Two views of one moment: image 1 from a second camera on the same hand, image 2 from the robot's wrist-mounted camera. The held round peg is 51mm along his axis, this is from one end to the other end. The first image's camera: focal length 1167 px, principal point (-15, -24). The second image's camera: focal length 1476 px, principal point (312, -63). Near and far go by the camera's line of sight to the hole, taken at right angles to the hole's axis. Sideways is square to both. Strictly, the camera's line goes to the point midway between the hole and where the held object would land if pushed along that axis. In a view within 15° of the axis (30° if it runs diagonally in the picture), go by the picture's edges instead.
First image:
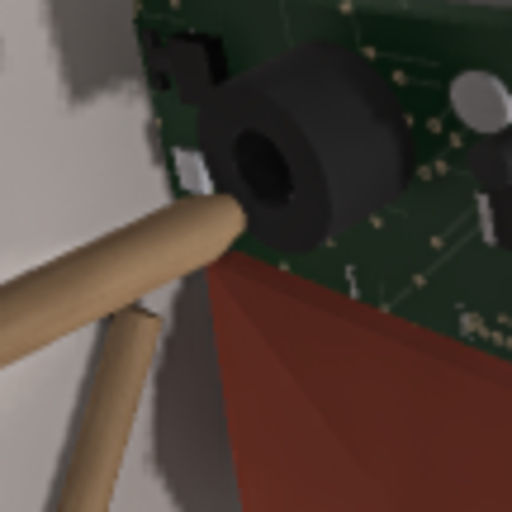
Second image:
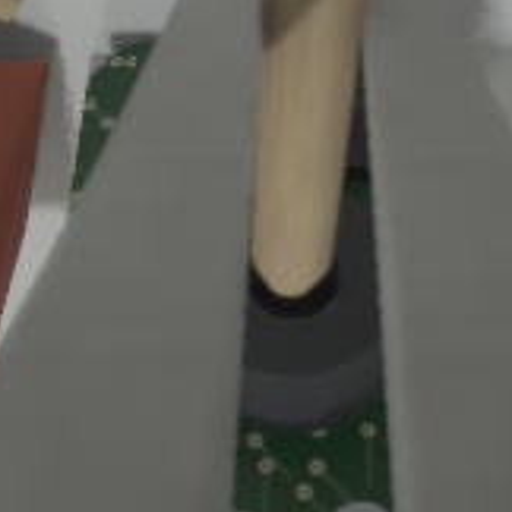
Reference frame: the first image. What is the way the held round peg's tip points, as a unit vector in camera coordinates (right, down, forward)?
[0.84, -0.27, 0.47]
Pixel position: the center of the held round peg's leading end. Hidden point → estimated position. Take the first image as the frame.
(229, 213)
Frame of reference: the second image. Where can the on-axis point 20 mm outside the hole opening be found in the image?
(291, 175)
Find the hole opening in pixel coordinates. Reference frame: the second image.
(293, 273)
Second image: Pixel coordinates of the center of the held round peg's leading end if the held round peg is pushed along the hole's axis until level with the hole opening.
(291, 319)
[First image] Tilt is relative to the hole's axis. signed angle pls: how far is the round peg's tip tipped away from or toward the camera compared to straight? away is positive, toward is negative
+2.0°
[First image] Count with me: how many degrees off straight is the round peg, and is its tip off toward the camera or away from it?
2.0 degrees, away from the camera.
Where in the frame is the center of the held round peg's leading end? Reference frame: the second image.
(290, 273)
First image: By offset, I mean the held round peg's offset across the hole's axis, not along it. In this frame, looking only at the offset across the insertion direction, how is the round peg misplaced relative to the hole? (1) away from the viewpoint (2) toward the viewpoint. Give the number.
2
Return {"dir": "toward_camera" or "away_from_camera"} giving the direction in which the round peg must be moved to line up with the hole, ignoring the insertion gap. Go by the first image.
{"dir": "away_from_camera"}
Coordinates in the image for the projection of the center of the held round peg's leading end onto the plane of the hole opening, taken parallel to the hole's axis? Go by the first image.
(290, 178)
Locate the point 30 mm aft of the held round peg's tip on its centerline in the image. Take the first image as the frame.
(20, 316)
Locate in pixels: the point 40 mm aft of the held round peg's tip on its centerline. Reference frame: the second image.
(311, 37)
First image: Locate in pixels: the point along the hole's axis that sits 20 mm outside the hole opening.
(137, 235)
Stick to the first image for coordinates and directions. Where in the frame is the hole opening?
(259, 168)
